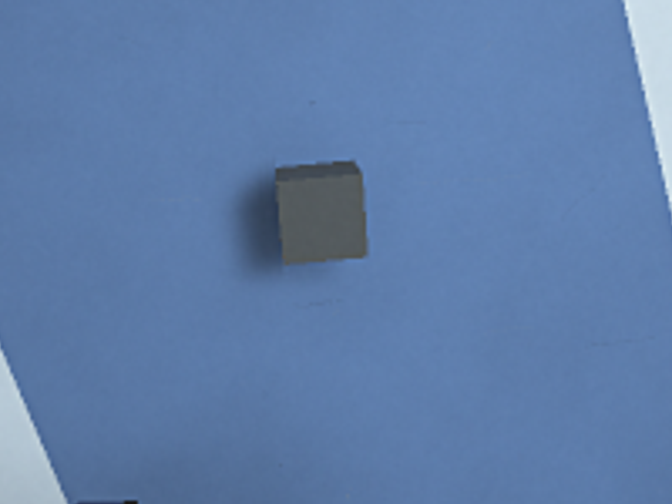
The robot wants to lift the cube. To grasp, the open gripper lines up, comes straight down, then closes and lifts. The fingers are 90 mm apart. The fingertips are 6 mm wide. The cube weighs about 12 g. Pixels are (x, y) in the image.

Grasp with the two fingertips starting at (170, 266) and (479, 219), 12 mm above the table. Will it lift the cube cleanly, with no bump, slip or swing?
Yes
